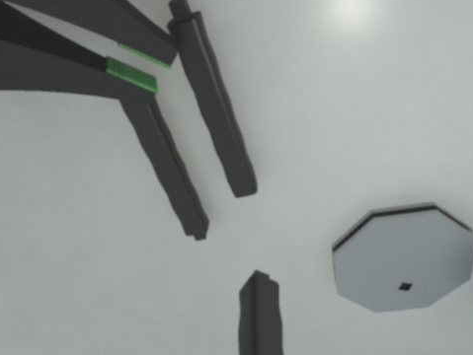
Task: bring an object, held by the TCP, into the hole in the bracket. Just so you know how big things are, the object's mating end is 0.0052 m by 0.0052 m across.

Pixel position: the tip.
(258, 276)

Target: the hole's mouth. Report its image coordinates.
(405, 286)

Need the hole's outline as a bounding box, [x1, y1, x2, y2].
[397, 282, 413, 291]

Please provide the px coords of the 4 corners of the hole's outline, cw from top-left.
(402, 282), (413, 283), (408, 291), (397, 289)

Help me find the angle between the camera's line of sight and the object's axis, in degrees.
42°

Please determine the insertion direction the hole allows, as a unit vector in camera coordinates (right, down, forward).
[0.00, -0.63, 0.77]

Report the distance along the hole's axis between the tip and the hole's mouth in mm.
51.0 mm

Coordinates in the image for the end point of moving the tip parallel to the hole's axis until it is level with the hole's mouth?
(259, 186)

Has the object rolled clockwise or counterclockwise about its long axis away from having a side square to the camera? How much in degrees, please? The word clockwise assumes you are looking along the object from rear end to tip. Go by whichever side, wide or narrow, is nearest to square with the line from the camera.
Can't tell exactly from this view: probably between 57° clockwise and 26° clockwise. I'd look again from closer, or from another side.

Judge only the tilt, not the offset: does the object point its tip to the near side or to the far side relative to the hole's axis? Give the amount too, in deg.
far side, 6°

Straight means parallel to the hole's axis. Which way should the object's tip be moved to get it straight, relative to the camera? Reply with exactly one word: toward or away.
toward

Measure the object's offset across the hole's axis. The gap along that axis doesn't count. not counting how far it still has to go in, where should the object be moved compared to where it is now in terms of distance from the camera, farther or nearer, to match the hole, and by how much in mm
farther, 82.4 mm

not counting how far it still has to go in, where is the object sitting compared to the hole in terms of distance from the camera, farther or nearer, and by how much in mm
nearer, 82.4 mm

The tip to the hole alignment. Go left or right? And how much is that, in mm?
right, 57.0 mm

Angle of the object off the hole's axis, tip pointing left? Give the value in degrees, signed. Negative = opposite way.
+3

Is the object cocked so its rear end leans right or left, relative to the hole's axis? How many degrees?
right, 3°

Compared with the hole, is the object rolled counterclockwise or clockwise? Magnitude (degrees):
Hard to tell from this view: probably between 35° clockwise and 4° clockwise. I'd look again from closer, or from another side.
